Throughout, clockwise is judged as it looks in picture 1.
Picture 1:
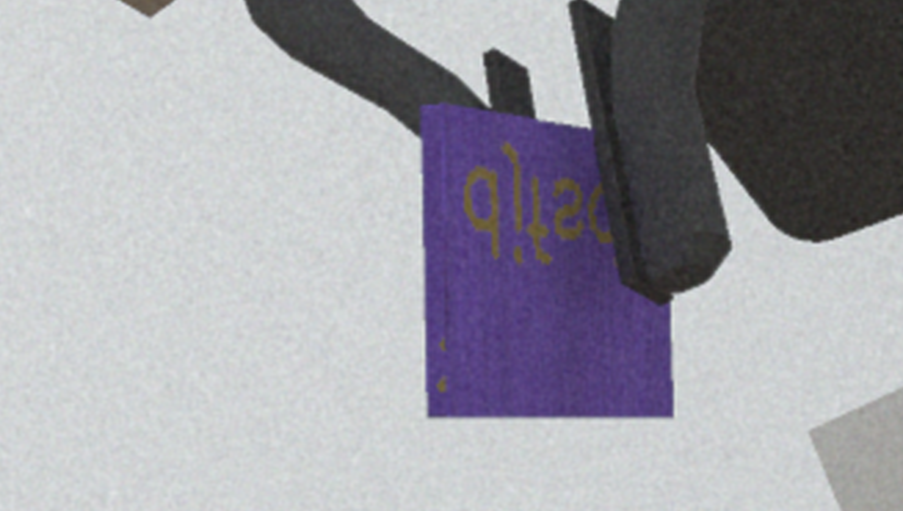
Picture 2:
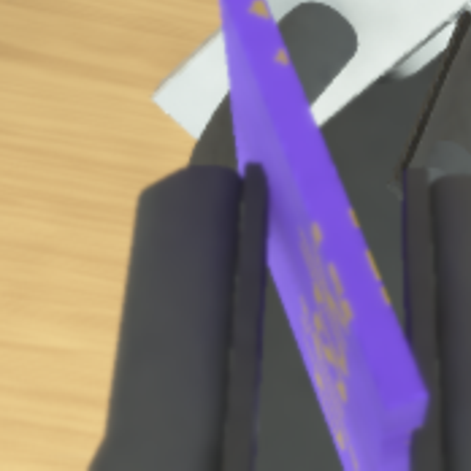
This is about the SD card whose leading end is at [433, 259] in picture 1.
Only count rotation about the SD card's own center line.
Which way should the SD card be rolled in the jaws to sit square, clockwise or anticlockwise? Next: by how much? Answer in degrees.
Anticlockwise, 22°
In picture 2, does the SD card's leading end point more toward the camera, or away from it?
Away
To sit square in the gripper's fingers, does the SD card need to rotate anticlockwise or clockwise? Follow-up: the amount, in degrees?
Anticlockwise, 22°
